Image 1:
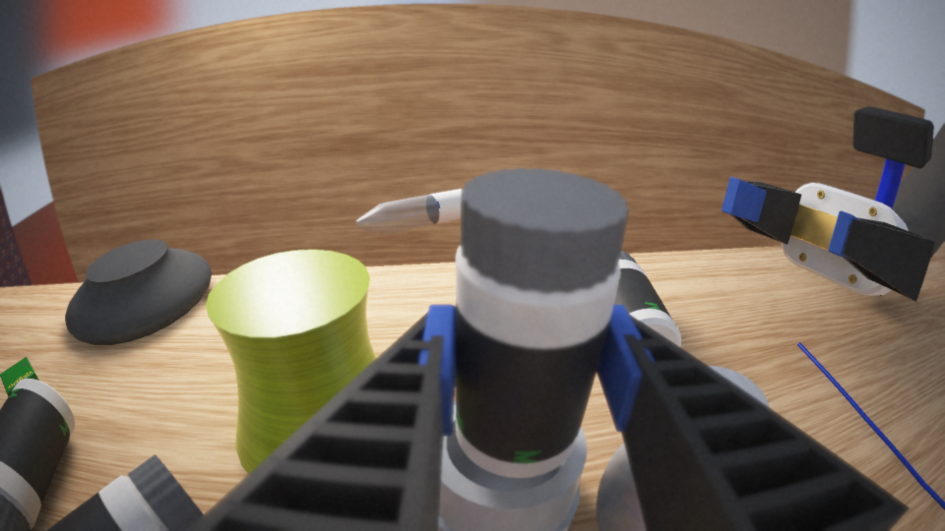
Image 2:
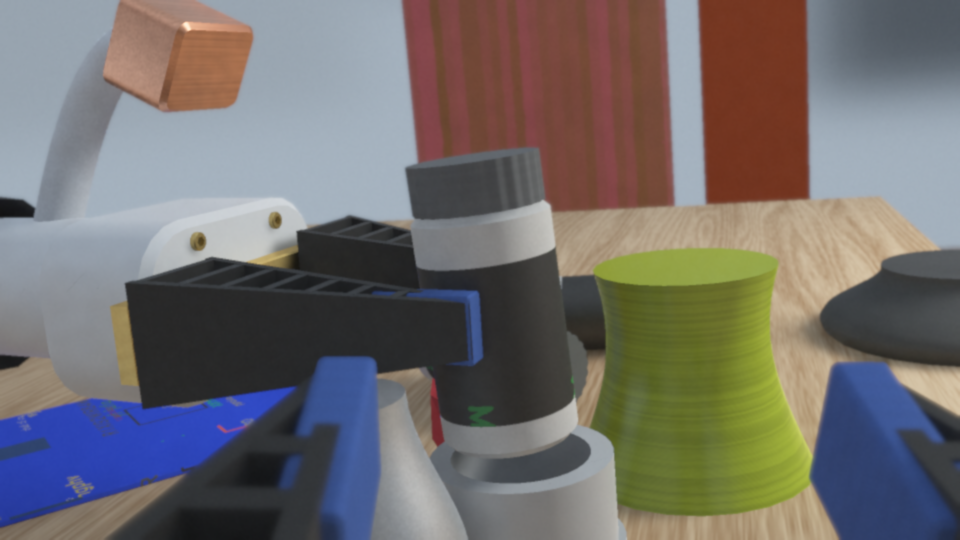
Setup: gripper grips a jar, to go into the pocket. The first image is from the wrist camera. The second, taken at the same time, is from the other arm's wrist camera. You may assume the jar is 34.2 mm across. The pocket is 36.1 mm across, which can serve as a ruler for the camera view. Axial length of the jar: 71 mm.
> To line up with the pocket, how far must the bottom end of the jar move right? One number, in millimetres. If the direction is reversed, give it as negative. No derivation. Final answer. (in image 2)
1.8

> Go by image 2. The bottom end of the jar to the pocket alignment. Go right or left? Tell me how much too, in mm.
right, 1.8 mm

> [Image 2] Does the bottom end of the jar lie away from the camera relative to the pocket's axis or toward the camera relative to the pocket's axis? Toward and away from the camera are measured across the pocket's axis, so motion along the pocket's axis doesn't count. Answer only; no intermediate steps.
toward

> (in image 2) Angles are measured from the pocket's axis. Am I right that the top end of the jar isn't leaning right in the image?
Yes
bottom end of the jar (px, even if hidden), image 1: (516, 431)
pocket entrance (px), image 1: (507, 441)
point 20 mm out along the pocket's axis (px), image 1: (512, 393)
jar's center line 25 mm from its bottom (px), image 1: (525, 369)
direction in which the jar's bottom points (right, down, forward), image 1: [-0.02, 0.86, 0.51]
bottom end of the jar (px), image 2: (511, 434)
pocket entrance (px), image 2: (520, 453)
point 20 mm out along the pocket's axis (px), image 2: (514, 379)
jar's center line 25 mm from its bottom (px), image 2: (498, 340)
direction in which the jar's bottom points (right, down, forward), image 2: [0.14, 0.97, 0.19]
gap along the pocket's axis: 5.9 mm
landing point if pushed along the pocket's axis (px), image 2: (513, 456)
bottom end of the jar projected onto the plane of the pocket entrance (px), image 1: (514, 444)
